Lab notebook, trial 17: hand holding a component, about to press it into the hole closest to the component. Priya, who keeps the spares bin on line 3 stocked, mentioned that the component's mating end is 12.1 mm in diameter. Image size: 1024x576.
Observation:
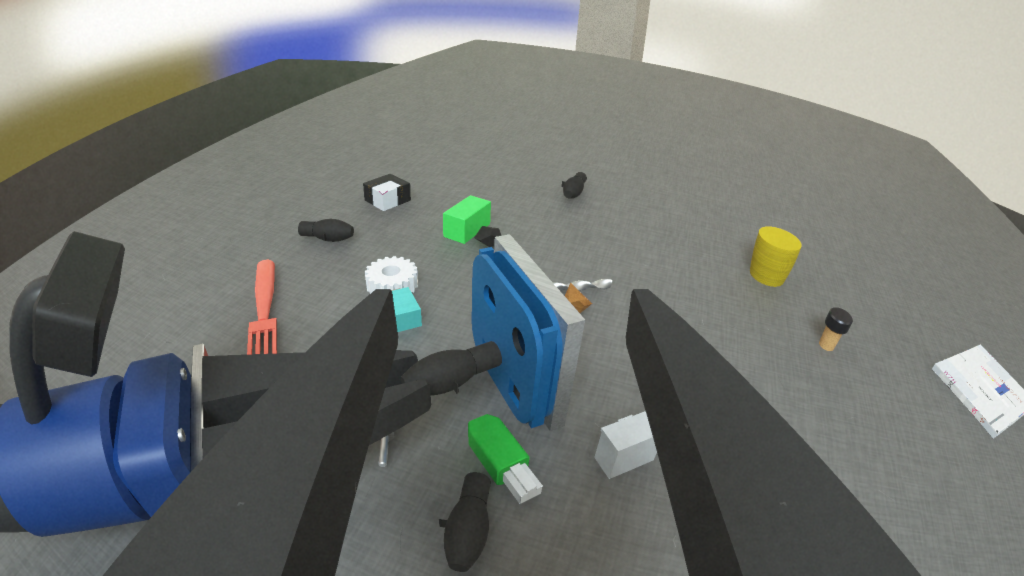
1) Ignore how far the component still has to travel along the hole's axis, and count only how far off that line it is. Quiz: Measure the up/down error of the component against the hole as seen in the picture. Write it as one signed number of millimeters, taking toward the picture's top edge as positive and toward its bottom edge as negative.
-2.4 mm
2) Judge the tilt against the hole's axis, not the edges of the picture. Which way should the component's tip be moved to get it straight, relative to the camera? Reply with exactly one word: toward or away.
toward
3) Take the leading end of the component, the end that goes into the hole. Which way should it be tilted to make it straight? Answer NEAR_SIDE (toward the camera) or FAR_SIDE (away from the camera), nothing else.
NEAR_SIDE
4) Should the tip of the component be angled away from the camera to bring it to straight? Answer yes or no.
no
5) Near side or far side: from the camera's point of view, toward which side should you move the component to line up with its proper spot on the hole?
Near side
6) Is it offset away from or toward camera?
Away
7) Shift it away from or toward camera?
Toward
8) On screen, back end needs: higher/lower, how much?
Higher, 4°
